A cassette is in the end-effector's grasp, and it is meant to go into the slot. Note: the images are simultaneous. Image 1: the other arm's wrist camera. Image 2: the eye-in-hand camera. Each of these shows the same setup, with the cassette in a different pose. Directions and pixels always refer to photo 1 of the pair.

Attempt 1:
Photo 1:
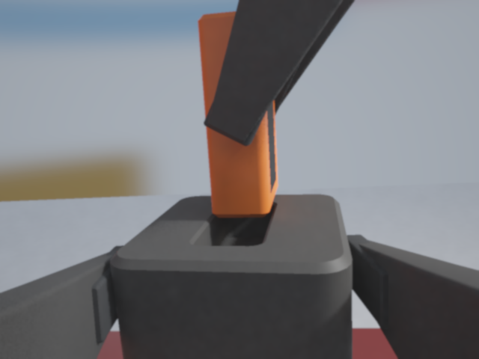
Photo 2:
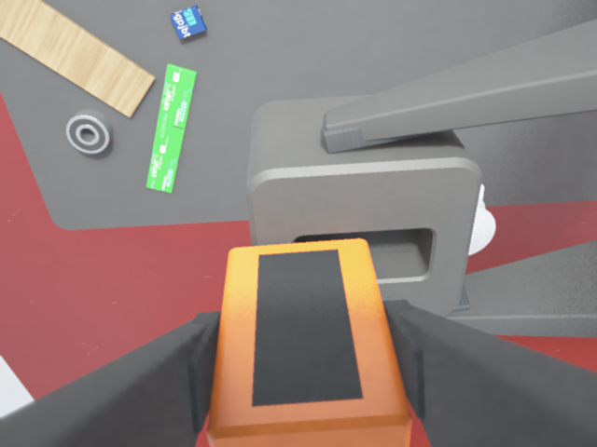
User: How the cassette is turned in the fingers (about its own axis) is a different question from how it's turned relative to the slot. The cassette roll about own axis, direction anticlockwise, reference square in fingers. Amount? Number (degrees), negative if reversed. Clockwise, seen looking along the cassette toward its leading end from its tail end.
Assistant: 1
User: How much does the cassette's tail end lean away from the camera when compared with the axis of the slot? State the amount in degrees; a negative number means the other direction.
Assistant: 0
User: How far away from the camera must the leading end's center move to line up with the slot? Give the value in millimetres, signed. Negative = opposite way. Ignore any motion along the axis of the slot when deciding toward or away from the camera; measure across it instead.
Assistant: -17.6
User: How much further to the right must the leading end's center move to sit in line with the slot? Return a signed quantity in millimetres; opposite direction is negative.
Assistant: -3.4
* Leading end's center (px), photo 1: (249, 201)
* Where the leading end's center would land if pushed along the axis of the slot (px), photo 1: (249, 203)

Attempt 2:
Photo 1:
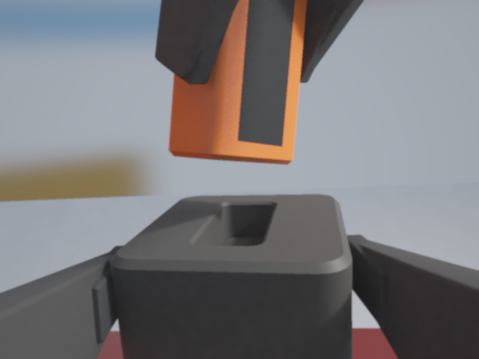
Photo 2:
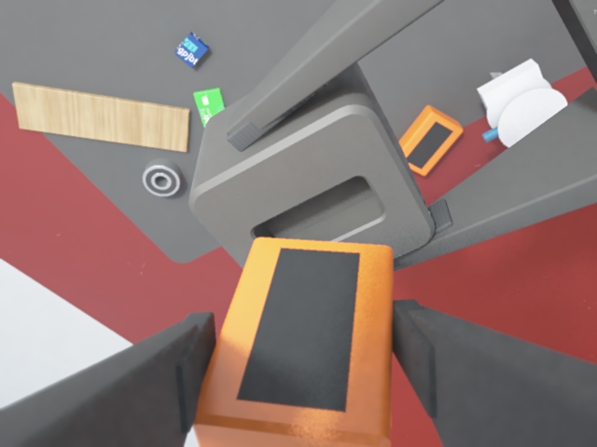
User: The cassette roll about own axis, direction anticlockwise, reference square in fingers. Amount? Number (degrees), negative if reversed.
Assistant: 0
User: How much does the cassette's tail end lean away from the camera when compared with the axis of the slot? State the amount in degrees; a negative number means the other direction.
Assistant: 9
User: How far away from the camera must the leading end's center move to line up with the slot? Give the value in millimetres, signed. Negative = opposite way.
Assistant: 0.0
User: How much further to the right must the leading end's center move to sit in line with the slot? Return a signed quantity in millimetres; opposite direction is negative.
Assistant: 0.0
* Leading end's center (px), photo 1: (235, 160)
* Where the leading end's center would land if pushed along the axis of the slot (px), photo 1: (239, 220)

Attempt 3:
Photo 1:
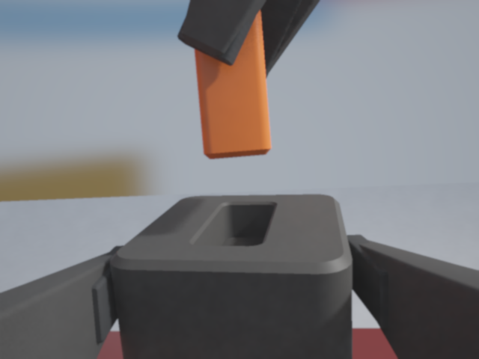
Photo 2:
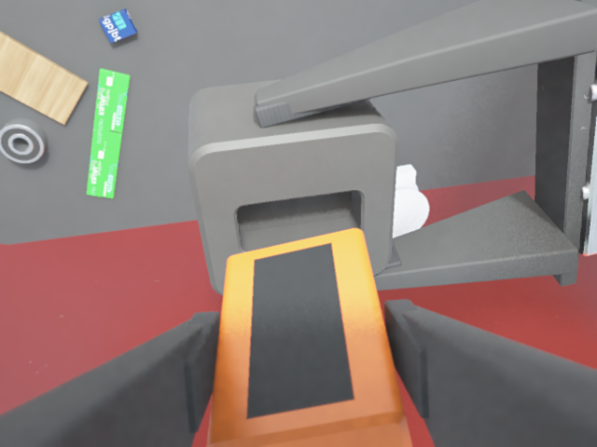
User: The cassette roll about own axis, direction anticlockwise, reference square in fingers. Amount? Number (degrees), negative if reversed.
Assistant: 12
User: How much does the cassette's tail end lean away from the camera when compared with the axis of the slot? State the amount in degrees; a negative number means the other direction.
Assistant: 8
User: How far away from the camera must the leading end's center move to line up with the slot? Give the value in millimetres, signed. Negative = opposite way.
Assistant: -3.6
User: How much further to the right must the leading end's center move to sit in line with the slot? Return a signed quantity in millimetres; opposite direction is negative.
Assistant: -0.7
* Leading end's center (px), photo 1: (237, 156)
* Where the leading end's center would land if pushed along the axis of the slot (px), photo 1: (241, 216)

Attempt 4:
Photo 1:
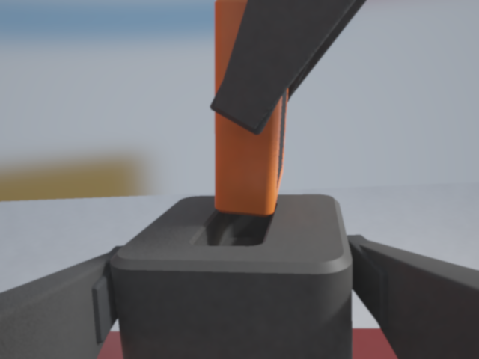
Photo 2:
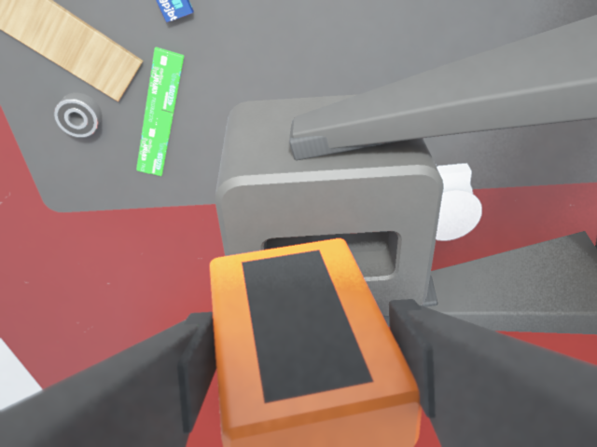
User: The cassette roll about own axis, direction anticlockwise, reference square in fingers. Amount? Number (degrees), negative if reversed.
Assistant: 0
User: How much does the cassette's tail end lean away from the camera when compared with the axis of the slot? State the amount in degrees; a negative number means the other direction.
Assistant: -10
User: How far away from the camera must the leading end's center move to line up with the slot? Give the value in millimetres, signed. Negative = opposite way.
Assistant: -14.2
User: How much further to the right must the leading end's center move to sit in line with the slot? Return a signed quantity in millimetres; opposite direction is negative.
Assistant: -4.5
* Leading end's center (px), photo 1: (252, 190)
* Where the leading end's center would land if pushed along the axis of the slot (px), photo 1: (253, 205)

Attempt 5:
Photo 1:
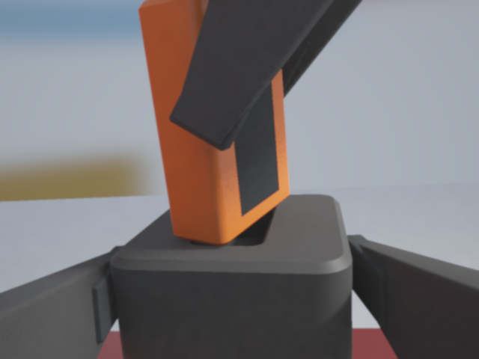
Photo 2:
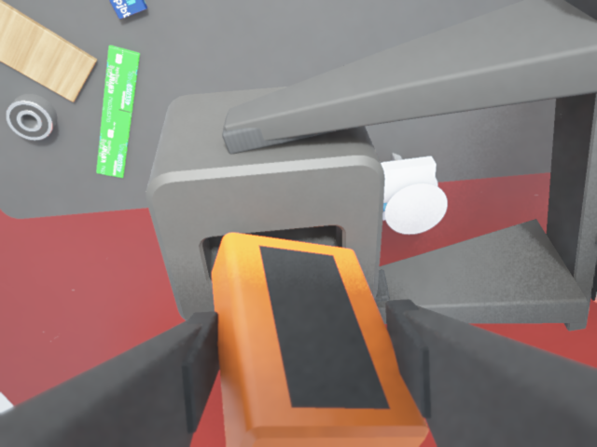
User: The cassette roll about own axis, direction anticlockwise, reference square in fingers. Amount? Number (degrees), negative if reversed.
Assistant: -22
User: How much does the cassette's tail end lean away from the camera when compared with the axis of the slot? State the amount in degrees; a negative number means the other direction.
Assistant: -5
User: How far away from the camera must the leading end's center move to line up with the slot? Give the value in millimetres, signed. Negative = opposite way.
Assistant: 2.4
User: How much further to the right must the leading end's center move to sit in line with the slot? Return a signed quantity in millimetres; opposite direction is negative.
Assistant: 0.4
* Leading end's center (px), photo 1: (237, 216)
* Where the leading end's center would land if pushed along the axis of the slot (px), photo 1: (237, 222)
